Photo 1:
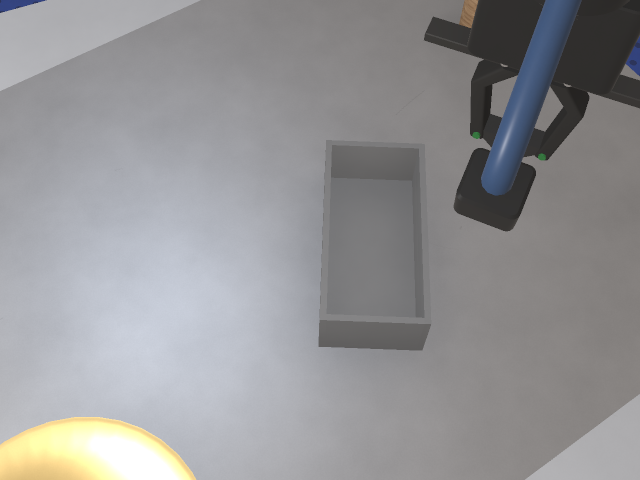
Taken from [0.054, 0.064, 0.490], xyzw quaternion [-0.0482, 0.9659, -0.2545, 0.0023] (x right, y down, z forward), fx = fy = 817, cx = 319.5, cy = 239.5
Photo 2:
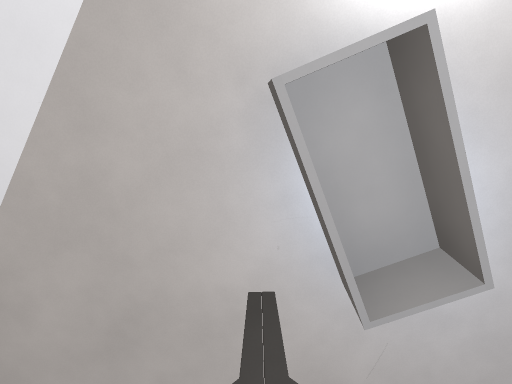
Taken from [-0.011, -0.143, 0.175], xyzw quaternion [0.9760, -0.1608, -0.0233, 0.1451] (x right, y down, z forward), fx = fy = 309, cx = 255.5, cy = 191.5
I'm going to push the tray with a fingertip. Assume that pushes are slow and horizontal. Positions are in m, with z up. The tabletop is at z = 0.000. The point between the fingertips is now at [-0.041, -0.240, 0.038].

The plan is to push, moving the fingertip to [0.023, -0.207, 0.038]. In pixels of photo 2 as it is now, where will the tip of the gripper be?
[367, 208]

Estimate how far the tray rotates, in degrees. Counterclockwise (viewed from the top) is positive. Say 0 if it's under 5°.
0

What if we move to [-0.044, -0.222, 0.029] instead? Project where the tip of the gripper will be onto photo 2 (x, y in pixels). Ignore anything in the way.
[244, 267]

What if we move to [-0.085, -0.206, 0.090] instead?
[109, 354]

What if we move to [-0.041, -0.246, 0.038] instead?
[265, 311]

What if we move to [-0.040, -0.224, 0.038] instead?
[253, 277]
